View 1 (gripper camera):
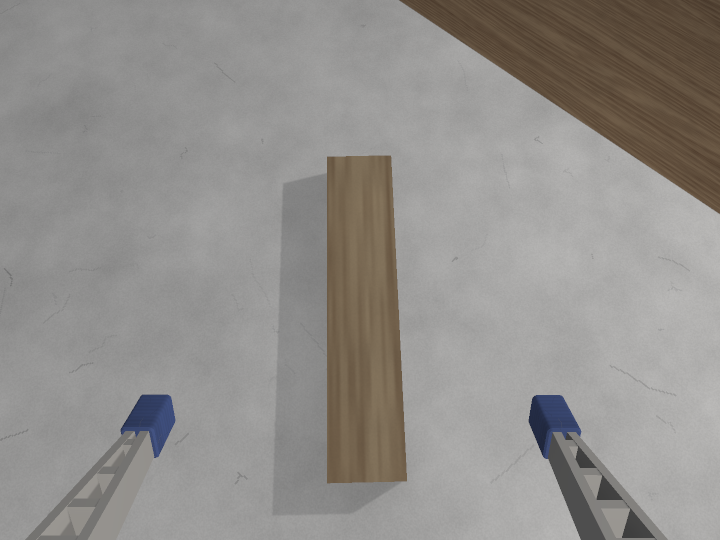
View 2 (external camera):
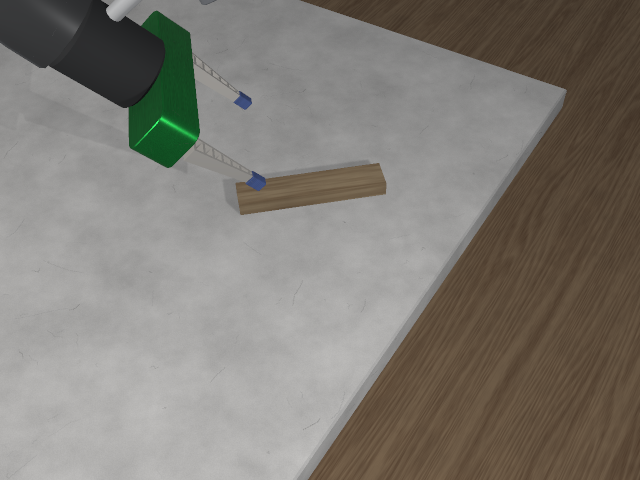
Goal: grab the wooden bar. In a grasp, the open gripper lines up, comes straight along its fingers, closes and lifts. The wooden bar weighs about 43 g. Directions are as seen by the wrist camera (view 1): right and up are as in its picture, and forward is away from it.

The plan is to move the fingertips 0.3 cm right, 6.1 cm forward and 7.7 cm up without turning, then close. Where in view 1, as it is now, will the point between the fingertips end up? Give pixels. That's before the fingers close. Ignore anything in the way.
[360, 187]

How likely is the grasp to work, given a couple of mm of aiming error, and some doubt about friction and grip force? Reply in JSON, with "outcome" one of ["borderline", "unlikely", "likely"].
{"outcome": "unlikely"}

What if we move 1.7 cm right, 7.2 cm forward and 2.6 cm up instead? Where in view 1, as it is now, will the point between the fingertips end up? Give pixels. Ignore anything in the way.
[391, 307]

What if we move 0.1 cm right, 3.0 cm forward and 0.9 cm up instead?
[356, 360]
